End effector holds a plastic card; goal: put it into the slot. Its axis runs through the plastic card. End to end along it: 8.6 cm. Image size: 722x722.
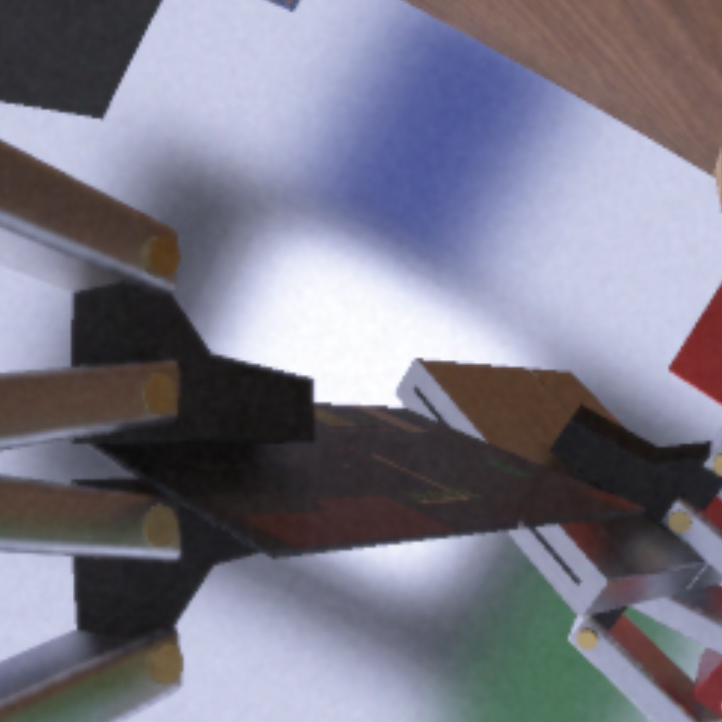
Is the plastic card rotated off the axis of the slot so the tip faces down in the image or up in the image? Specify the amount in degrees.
0°
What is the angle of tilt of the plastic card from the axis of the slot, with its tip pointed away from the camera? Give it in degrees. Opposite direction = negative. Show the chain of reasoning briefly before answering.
If it were straight, the plastic card would be seen about 40° from end-on
It's seen about 32° from end-on
Its tail end leans 40 - 32 = 8° toward the camera, so its tip points away from the camera
Final answer: 8
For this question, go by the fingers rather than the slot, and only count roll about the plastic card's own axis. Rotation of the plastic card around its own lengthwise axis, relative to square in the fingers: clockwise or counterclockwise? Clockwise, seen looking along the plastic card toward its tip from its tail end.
clockwise
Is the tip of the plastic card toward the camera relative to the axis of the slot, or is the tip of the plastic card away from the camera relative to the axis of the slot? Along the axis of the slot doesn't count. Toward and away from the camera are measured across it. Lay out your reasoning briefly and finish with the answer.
Tip at (516, 456), slot at (491, 480)
Gap along the axis ≈ 4.3 mm
Pushed straight in, it lands at (531, 456)
Its miss has a component of 40.6 px toward the camera
Scale that way ≈ 4.16 px/mm
Offset = 40.6 / 4.16 = 9.8 mm
Final answer: toward
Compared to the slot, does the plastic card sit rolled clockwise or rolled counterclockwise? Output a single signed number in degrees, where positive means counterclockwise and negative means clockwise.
22
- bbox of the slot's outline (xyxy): [415, 388, 577, 582]
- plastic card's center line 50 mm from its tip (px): (326, 458)
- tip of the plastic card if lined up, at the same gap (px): (476, 480)
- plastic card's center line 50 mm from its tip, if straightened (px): (294, 461)
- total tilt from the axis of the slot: 8°
